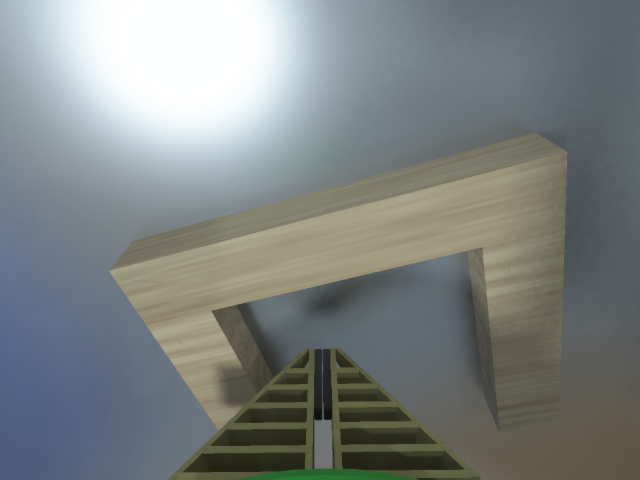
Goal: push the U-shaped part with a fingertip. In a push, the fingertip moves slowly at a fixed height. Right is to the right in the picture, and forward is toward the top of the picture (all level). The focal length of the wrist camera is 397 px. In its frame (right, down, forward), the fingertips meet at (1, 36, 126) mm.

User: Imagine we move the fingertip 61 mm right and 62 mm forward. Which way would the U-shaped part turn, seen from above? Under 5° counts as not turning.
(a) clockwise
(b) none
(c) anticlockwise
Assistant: b

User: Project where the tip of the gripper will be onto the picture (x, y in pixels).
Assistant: (581, 167)
